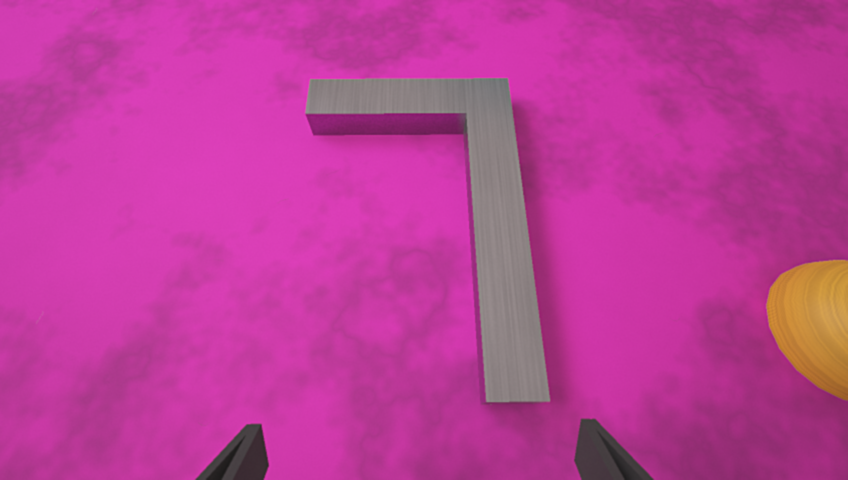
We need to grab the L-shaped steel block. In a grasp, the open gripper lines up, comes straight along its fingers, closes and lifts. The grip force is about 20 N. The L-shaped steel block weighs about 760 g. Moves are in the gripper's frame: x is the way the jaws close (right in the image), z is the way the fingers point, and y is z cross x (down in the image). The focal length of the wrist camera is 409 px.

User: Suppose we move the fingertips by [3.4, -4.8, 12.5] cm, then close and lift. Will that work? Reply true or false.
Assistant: true

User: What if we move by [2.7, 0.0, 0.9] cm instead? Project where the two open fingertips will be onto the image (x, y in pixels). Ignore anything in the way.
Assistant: [373, 417] and [661, 413]

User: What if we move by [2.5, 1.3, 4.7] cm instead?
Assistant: [380, 367] and [592, 364]

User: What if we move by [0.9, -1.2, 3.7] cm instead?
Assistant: [326, 326] and [568, 323]

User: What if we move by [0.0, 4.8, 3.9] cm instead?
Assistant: [318, 458] and [525, 454]
